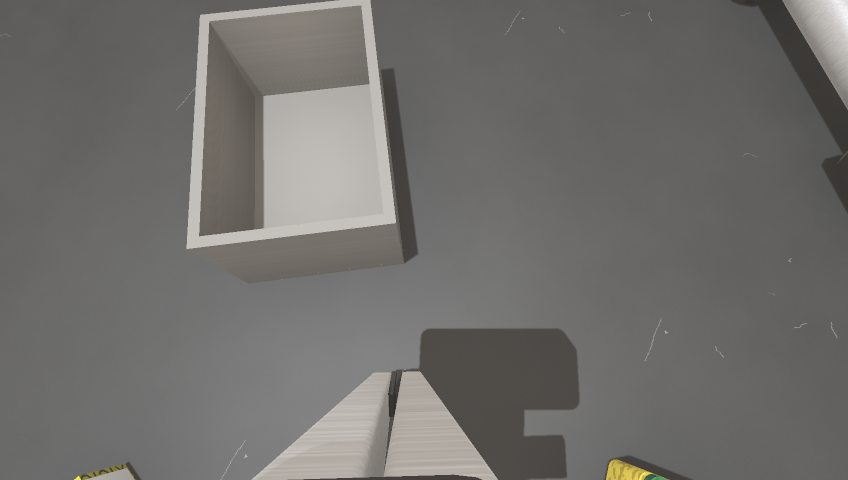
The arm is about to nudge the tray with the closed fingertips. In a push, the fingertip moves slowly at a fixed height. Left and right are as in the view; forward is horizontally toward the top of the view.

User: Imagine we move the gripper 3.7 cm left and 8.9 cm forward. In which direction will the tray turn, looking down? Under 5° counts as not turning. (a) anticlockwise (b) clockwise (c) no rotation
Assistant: c
